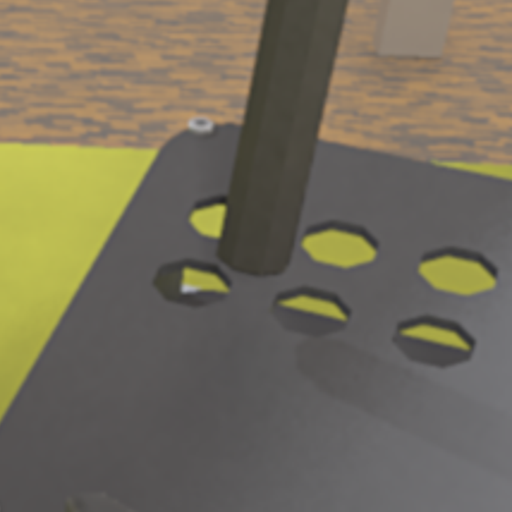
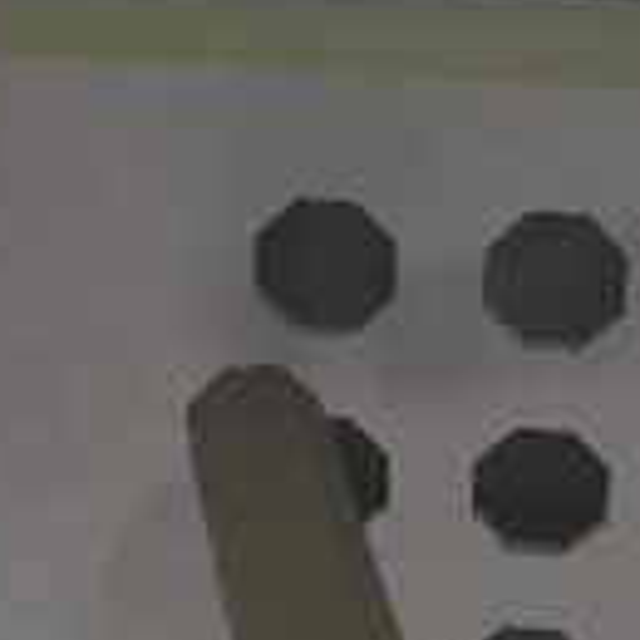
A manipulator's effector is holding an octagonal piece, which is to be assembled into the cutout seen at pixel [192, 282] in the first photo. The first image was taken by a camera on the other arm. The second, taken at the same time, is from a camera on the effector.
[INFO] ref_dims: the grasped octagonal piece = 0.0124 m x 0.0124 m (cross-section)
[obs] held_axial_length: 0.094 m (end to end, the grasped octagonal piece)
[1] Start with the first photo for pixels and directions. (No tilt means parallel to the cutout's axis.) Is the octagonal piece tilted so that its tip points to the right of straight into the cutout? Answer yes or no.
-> no
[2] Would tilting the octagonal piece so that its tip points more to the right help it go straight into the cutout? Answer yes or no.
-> yes
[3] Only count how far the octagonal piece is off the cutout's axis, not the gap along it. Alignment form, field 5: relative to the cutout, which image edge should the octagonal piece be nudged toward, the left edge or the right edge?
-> Left edge
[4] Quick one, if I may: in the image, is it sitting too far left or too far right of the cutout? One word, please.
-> right
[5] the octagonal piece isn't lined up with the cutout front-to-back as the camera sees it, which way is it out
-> forward, toward the camera
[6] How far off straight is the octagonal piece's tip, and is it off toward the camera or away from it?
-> 13.7°, toward the camera
